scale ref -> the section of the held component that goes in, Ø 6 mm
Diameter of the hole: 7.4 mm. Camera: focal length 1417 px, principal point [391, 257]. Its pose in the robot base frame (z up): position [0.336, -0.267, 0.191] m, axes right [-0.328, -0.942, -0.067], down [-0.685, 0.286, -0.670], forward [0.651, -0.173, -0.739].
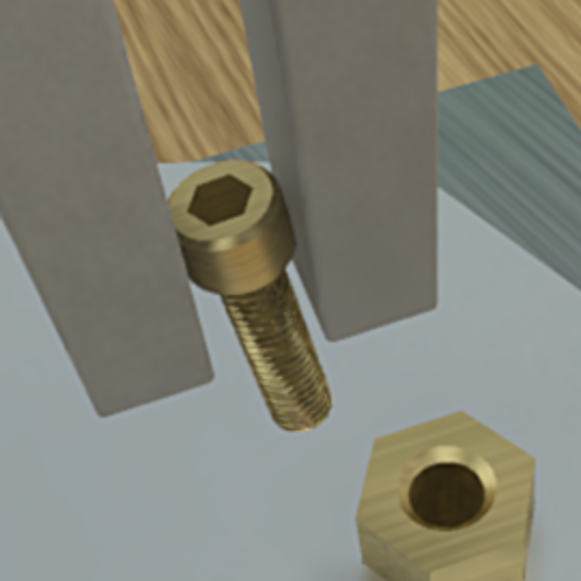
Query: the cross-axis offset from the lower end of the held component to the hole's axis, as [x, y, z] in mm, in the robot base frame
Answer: [-6.1, -11.3, 0.0]

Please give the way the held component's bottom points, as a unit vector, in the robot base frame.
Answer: [0.00, -0.11, -0.99]

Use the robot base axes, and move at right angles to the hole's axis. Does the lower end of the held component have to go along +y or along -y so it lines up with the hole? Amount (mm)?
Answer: -y, 11.3 mm

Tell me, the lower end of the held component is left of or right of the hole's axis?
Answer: left

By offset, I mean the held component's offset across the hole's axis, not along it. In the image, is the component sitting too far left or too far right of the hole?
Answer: Left

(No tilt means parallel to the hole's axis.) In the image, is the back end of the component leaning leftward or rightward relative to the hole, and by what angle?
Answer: Leftward, 6°

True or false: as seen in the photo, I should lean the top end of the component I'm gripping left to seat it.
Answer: False

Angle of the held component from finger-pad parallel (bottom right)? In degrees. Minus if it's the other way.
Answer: 6

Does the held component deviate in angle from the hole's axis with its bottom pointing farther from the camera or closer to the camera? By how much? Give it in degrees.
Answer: farther, 1°

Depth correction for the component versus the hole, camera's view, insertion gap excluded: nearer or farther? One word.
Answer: nearer

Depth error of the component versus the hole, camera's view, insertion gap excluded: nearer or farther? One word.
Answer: farther

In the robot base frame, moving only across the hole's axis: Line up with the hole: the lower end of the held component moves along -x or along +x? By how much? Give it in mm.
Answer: -x, 6.1 mm

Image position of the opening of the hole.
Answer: [446, 487]

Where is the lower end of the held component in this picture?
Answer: [302, 406]

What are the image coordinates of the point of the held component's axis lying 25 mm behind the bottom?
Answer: [231, 228]

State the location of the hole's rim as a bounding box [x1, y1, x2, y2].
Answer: [407, 455, 485, 521]

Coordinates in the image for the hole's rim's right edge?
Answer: [484, 482]

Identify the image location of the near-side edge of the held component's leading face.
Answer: [304, 433]

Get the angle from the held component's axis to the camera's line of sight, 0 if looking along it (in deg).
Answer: 37°

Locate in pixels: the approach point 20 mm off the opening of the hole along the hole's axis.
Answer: [437, 358]

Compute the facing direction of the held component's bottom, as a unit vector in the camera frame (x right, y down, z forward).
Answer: [0.17, 0.63, 0.75]

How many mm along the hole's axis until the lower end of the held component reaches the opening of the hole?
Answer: 11.1 mm

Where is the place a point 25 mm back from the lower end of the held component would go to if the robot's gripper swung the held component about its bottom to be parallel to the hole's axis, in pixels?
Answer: [265, 217]

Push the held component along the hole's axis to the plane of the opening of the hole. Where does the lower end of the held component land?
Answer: [315, 474]

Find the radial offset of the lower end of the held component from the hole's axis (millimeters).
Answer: 12.8 mm
